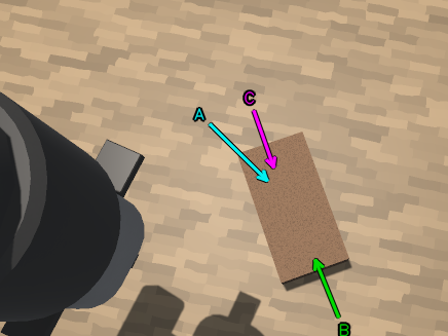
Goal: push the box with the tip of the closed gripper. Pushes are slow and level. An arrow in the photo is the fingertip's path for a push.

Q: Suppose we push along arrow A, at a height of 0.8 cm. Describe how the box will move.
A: It slides along with almost no turn.
